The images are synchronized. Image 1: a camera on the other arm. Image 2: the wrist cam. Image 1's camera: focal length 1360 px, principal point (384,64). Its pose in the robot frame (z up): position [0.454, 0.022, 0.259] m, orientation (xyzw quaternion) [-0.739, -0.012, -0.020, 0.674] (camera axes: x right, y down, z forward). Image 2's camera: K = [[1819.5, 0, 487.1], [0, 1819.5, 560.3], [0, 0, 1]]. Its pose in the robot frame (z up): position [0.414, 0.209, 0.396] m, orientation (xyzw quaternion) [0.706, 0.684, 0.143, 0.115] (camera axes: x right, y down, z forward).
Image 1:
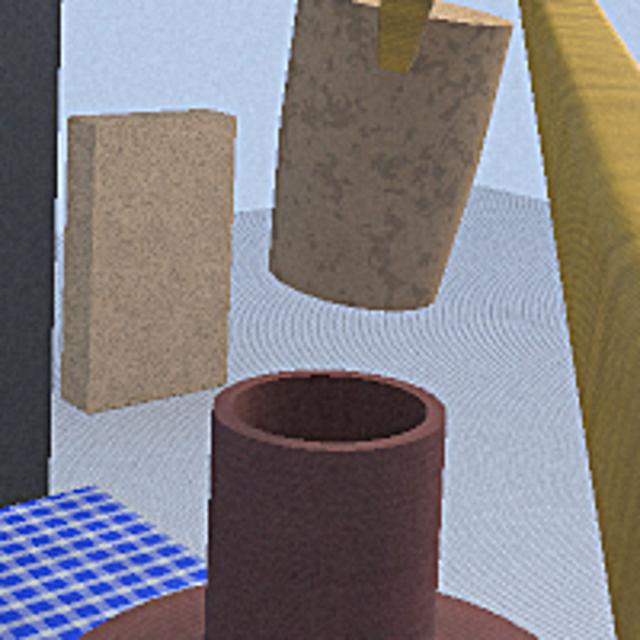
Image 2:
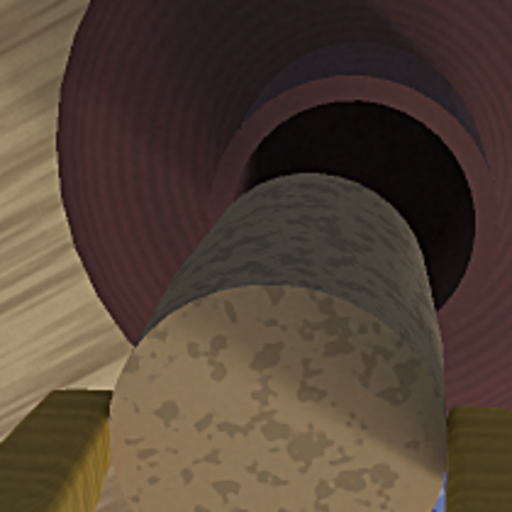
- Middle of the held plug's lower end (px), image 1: (352,280)
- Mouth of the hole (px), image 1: (329,406)
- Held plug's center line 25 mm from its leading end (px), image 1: (388,97)
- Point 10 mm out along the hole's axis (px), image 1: (333,335)
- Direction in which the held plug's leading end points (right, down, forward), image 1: [-0.19, 0.97, 0.13]
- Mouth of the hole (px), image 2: (354,224)
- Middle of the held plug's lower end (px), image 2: (314,282)
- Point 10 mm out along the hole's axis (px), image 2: (352,242)
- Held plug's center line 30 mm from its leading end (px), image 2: (287,406)
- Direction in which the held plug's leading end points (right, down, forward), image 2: [0.00, -0.49, 0.87]
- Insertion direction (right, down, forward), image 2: [-0.04, -0.36, 0.93]
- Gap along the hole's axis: 18.6 mm
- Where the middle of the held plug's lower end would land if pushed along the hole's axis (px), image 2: (322,246)
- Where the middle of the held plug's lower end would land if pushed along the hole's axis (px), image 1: (346,416)
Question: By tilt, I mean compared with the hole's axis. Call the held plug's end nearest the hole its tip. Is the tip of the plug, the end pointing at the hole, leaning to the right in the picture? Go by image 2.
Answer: Yes
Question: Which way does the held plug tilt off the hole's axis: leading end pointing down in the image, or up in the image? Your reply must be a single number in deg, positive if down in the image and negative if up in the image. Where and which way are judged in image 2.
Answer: -8
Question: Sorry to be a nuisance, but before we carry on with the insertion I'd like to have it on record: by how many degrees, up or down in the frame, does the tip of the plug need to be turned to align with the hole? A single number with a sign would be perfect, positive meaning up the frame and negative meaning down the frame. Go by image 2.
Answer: -8°
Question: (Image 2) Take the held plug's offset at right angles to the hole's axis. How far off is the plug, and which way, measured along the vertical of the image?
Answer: 2.4 mm toward the bottom
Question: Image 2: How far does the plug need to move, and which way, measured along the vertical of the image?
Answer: 2.4 mm toward the top
